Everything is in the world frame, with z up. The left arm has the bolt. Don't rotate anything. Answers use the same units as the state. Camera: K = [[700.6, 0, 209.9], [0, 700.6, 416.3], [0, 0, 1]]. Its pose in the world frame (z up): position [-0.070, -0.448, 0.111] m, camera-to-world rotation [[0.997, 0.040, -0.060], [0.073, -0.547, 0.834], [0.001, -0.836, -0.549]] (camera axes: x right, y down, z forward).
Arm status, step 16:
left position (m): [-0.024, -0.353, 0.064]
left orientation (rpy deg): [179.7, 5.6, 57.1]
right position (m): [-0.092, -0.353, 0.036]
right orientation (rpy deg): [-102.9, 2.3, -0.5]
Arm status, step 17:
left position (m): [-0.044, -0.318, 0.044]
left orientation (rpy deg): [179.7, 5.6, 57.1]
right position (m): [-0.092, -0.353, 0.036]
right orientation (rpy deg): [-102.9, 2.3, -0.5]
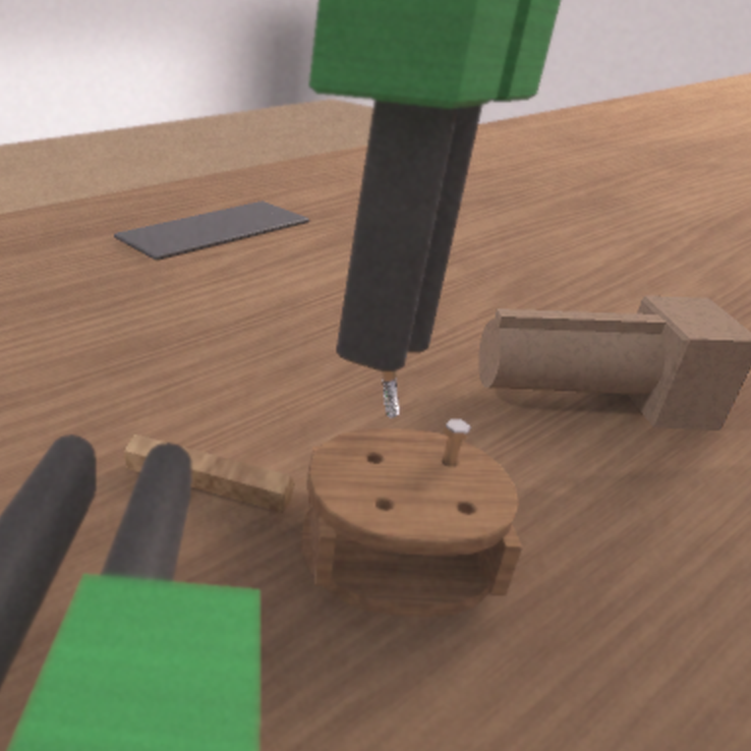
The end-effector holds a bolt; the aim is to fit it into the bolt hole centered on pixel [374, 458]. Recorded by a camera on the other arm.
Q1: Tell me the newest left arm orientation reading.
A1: [179.7, 5.6, 57.1]
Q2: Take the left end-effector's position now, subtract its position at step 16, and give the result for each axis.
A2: [-0.020, 0.035, -0.020]
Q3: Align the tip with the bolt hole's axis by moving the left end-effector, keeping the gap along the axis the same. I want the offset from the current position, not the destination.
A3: [-0.006, -0.015, 0.000]
